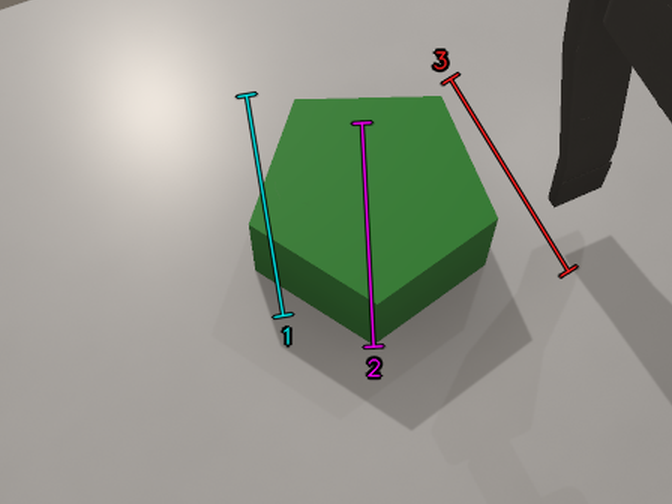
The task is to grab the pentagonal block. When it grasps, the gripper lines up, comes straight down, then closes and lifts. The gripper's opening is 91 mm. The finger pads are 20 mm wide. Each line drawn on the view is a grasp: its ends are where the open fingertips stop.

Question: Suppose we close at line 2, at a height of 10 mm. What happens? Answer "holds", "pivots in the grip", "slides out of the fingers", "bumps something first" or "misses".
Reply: holds
